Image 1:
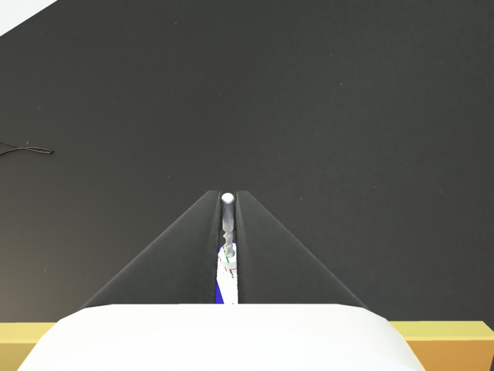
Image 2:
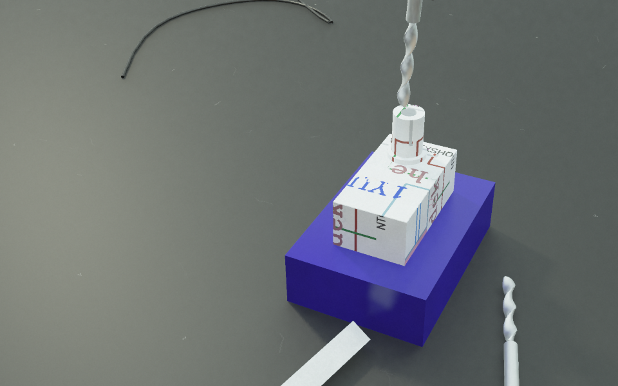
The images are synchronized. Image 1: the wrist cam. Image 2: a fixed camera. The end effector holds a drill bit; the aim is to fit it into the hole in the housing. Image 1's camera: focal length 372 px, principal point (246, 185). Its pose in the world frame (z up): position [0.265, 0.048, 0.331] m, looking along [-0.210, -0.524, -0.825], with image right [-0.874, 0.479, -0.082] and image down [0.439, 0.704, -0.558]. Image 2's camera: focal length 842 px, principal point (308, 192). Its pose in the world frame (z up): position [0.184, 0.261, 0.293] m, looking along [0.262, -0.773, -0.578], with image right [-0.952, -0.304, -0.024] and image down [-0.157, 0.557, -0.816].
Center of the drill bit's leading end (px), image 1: (228, 255)
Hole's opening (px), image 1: (230, 252)
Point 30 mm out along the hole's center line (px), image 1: (223, 231)
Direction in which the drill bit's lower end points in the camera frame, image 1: [-0.04, 0.52, 0.85]
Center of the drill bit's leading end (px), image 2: (402, 103)
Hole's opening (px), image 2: (408, 112)
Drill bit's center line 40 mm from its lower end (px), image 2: (412, 21)
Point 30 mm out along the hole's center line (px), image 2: (412, 48)
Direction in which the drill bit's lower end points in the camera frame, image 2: [-0.03, 0.74, 0.67]
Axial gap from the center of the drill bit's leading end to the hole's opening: 5.9 mm
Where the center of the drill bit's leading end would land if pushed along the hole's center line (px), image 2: (401, 115)
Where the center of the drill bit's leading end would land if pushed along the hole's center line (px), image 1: (229, 258)

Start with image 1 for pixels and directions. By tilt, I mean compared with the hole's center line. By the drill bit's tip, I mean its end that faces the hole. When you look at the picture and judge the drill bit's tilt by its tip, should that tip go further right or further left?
The tip should go further right.

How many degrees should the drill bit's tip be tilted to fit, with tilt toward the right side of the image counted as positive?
6°

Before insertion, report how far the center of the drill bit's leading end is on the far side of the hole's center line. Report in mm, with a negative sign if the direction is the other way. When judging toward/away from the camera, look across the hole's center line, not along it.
-4.0

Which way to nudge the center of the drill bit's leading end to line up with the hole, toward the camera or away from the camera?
Away

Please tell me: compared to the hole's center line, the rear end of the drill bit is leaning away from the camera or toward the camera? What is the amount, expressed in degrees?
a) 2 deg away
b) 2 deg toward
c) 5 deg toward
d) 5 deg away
c

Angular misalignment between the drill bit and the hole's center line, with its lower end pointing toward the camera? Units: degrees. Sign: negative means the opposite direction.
-5

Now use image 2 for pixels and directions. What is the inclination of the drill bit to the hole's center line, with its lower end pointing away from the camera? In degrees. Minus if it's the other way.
+7

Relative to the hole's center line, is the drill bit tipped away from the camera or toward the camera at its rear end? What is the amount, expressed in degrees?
Toward, 7 deg
